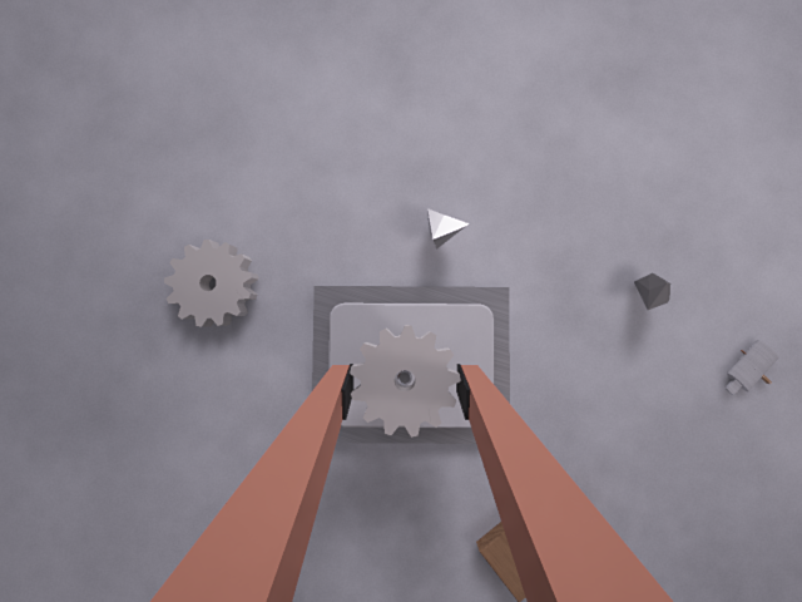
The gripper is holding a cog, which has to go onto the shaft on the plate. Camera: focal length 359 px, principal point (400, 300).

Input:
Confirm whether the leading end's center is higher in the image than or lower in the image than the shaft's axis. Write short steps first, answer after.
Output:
Leading end at (404, 377), shaft at (404, 378)
Gap along the axis ≈ 3.2 mm
Pushed straight on, it lands at (404, 375)
Its miss has a component of 2.1 px toward the top of the picture
Scale that way ≈ 2.39 px/mm
Offset = 2.1 / 2.39 = 0.9 mm
Answer: Higher

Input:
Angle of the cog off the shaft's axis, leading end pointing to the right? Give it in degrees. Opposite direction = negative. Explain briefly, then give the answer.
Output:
Leading end at (404, 377)
10 mm back along its center line: (404, 381)
If it were straight, that would be at (405, 381)
The difference has a component of 0.1 px to the left
At about 2.59 px/mm, that's 0.1 / 2.59 = 0.0 mm
Its rear end leans asin(0.0 / 10) = 0° that way
Answer: 0
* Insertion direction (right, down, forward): [0.00, 0.05, 1.00]
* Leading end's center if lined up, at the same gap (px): (404, 379)
